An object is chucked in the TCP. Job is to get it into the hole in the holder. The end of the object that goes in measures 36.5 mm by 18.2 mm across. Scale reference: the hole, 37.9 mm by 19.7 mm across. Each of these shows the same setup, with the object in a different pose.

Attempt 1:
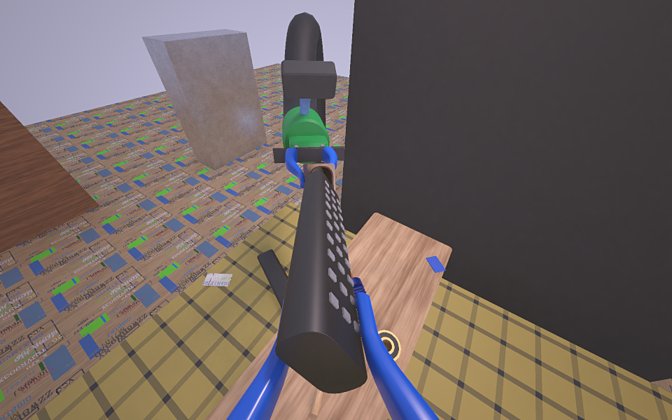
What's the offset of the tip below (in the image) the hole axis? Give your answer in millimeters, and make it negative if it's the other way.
0

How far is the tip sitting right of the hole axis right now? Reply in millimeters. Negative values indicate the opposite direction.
-2

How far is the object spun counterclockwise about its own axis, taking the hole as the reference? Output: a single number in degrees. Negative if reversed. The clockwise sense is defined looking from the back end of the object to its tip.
29

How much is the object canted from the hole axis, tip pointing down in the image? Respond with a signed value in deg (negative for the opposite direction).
-16
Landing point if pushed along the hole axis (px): (319, 188)

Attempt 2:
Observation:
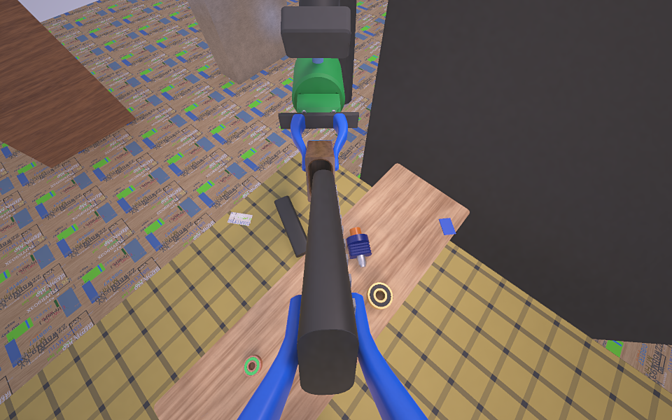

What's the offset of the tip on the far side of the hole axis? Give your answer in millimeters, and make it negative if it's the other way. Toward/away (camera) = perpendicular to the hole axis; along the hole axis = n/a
4

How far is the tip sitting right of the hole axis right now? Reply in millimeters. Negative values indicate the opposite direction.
2

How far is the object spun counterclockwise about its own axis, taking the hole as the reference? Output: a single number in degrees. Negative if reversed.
-2

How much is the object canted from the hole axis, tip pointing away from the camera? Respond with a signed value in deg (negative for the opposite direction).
4
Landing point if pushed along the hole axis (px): (323, 184)

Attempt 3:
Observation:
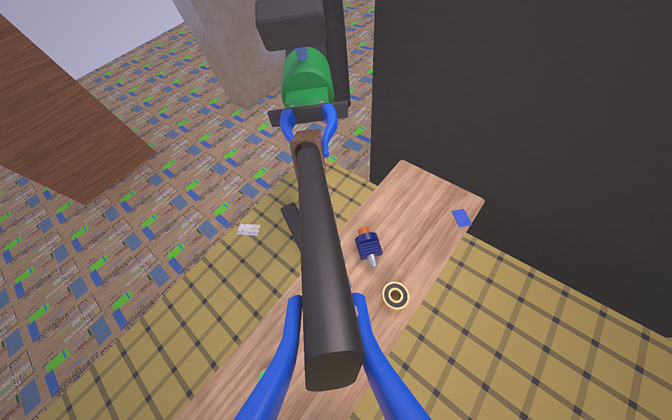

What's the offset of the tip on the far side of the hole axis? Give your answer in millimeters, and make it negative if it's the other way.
-2

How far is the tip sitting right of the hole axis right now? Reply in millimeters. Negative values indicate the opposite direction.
1

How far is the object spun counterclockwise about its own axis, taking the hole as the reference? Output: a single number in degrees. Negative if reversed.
-9

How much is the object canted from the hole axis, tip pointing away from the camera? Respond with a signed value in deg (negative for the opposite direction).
-9
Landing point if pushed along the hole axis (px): (310, 163)

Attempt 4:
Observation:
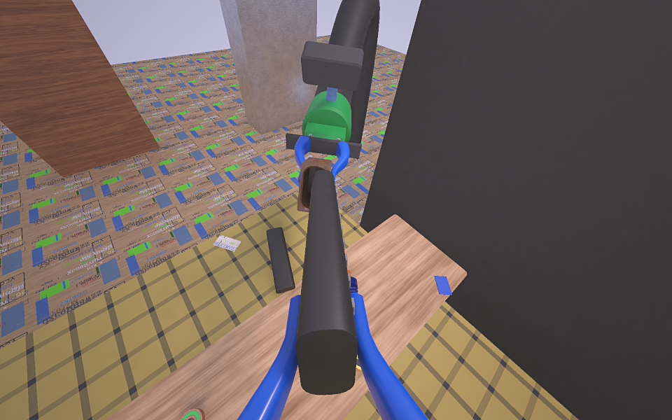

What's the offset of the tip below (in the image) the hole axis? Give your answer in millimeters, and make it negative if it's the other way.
0

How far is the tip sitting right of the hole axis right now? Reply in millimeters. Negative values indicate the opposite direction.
9

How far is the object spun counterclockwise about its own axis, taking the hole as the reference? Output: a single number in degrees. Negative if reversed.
9

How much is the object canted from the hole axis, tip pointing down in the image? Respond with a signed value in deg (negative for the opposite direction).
-10
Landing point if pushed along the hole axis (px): (323, 189)

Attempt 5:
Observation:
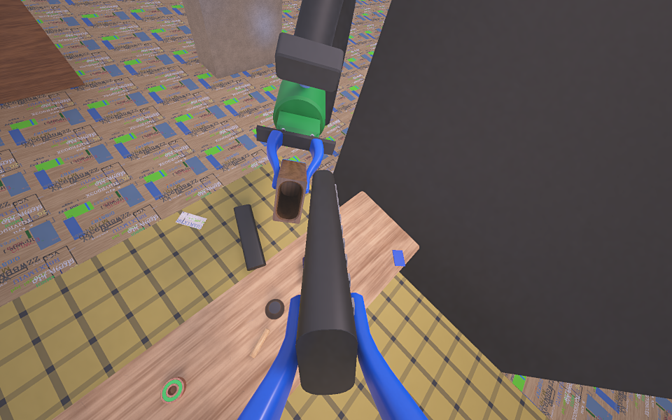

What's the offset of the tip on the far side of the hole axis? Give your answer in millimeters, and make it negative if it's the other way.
-13

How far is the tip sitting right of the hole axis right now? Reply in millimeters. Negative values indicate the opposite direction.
30

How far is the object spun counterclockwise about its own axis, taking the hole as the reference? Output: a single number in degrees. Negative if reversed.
13

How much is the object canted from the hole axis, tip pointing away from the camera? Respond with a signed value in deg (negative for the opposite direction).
1
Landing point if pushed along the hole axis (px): (323, 187)

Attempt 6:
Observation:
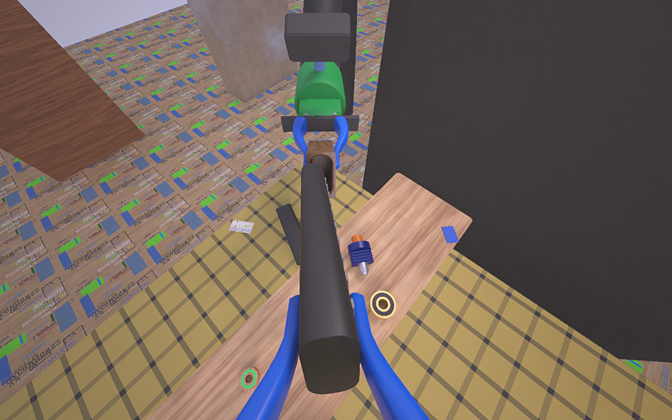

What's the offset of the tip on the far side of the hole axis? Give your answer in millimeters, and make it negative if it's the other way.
1

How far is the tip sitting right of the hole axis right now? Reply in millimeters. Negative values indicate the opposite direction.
-7

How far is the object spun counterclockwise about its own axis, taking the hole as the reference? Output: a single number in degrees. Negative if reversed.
3

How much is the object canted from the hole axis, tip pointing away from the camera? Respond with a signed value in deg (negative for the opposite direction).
-3
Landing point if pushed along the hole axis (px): (313, 177)

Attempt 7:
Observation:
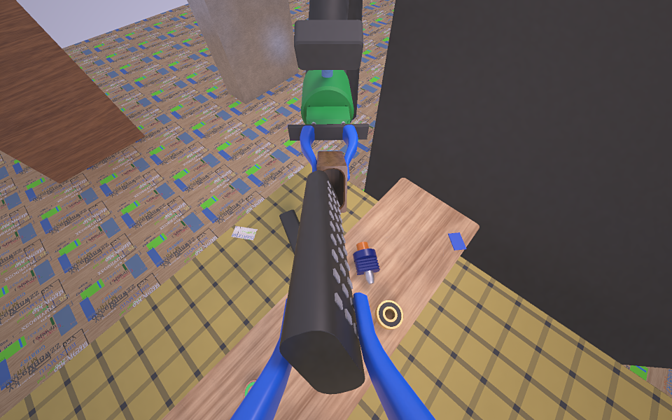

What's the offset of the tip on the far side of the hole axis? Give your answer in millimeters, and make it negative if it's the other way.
-1

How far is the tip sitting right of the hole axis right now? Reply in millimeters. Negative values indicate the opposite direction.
-8

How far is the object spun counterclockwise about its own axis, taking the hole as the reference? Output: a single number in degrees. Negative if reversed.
23

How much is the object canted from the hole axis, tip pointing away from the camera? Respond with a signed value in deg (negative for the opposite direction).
0
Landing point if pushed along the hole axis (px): (322, 190)

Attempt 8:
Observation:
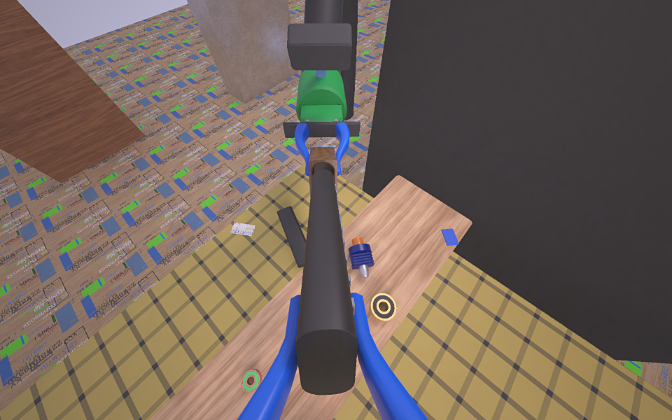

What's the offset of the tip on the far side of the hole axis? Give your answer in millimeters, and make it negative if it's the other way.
0

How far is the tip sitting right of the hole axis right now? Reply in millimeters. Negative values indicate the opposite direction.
0

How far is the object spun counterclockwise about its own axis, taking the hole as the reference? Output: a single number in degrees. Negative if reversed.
0

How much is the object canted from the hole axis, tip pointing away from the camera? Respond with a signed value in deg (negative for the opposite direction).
0
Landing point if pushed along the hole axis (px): (323, 183)
